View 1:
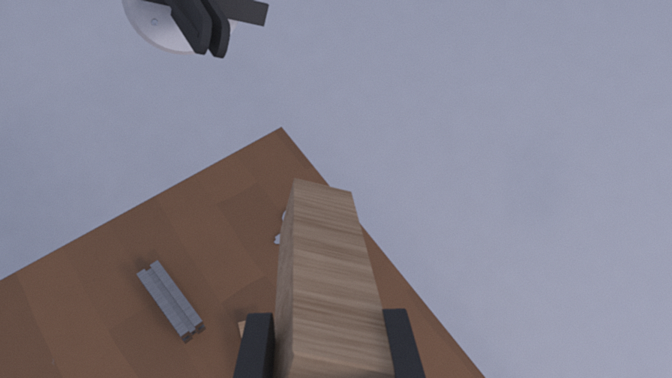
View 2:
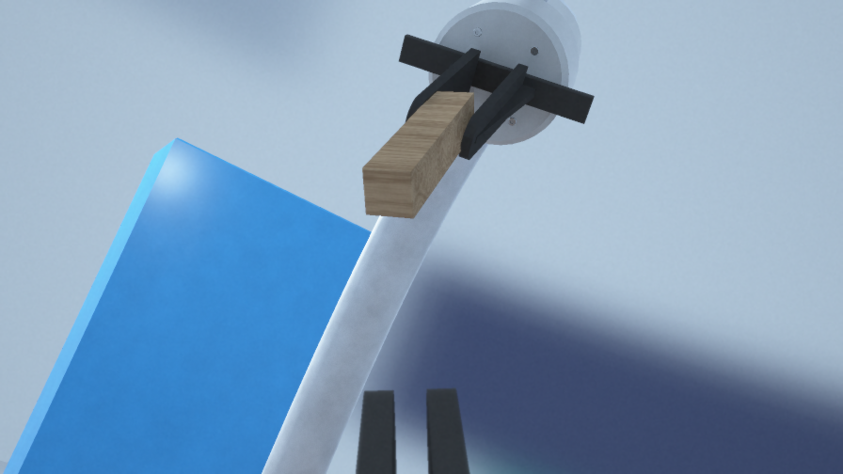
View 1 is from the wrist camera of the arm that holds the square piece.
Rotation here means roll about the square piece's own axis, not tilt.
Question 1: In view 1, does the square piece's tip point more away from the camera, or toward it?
Away
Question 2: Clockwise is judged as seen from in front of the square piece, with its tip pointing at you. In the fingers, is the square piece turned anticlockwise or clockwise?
Anticlockwise
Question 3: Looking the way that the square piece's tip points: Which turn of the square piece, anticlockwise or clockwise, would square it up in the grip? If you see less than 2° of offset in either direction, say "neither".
Anticlockwise
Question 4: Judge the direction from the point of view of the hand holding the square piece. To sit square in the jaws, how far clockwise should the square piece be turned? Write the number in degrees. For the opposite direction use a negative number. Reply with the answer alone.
-16.3
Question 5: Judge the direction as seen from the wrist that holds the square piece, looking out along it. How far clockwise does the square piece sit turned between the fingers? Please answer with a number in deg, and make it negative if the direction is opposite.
16.3
